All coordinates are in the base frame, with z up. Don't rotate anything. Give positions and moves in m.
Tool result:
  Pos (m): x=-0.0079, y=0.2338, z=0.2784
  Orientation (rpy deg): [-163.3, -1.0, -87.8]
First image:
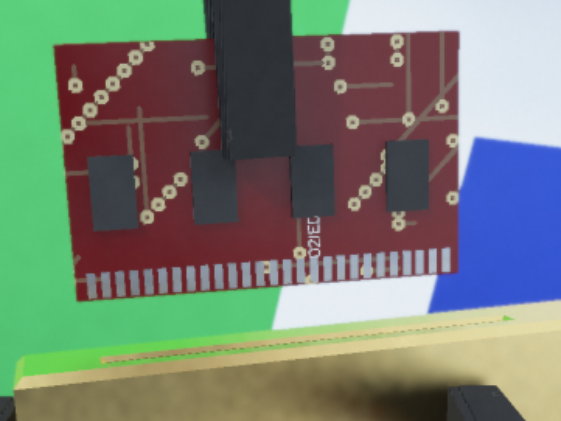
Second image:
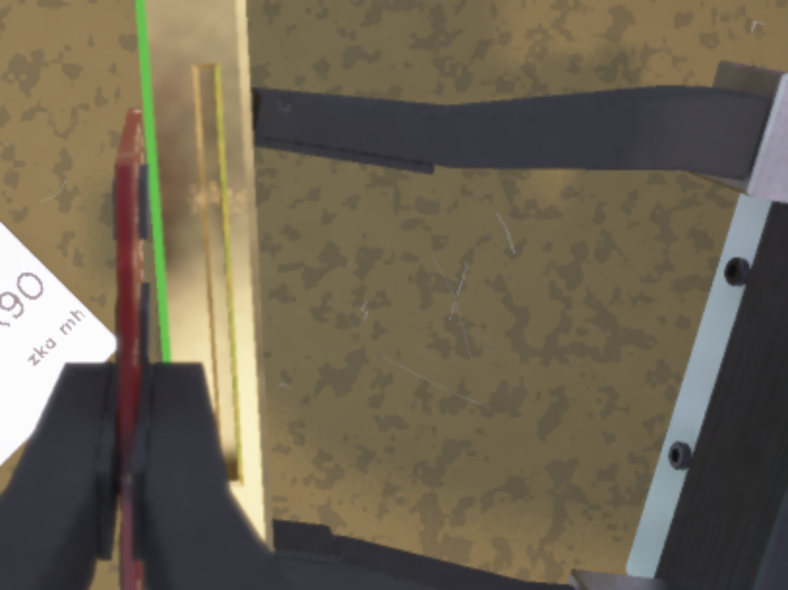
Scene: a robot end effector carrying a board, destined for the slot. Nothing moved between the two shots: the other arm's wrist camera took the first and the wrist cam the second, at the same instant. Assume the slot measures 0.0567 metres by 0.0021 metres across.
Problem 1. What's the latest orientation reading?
[-163.3, -1.0, -87.8]

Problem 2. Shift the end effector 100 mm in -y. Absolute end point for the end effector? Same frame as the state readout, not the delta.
x=-0.0079, y=0.1338, z=0.2784
